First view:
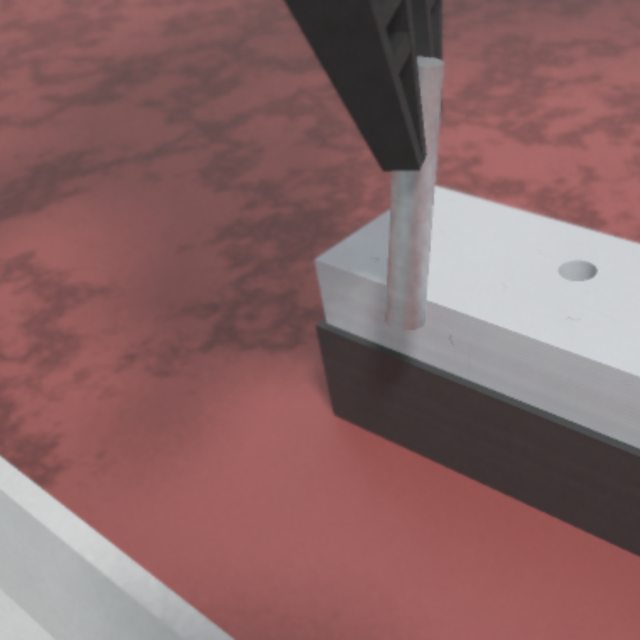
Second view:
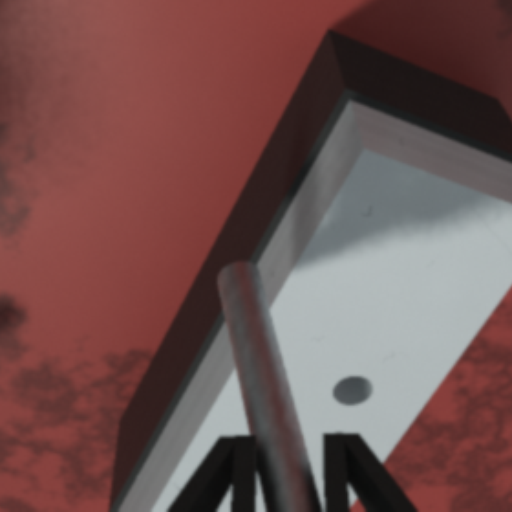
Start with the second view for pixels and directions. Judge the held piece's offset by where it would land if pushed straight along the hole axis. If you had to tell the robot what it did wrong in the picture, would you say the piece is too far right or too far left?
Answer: I'd say it's too far left.

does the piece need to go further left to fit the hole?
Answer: no

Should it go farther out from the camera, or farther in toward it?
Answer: Farther out from the camera, 23.7 mm.

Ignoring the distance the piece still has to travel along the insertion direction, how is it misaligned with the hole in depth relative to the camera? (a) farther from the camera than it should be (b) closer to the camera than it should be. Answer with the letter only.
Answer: b

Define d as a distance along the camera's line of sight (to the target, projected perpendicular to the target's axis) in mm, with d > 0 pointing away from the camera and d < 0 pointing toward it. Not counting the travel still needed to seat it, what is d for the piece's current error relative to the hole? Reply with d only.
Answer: -23.7

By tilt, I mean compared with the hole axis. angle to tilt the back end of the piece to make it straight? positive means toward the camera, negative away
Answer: +8°

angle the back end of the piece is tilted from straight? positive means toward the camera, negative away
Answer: -8°

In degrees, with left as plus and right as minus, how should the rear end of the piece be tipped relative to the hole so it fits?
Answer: +8°

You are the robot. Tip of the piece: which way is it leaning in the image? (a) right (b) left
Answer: b

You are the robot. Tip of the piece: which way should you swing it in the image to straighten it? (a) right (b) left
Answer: a
